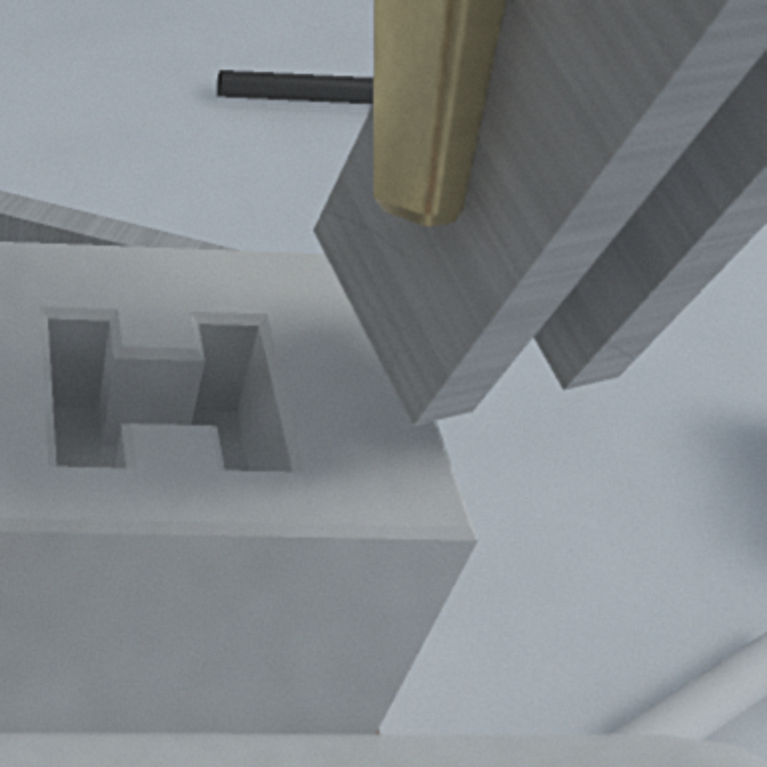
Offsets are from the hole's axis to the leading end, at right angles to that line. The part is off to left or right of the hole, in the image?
Right
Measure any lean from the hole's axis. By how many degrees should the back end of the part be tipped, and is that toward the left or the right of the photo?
9°, toward the left.
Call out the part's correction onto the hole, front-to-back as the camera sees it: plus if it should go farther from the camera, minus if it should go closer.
-10 mm
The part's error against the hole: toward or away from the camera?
Away
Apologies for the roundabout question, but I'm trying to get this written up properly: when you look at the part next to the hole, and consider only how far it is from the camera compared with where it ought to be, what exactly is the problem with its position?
It's too far from the camera
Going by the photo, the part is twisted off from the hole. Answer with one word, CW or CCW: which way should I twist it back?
CW
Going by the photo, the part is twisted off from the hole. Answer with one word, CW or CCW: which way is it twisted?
CCW
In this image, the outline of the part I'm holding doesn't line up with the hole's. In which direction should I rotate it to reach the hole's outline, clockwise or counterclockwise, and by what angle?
Clockwise, 19°.
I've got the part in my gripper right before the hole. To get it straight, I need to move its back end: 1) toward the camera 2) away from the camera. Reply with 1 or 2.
2
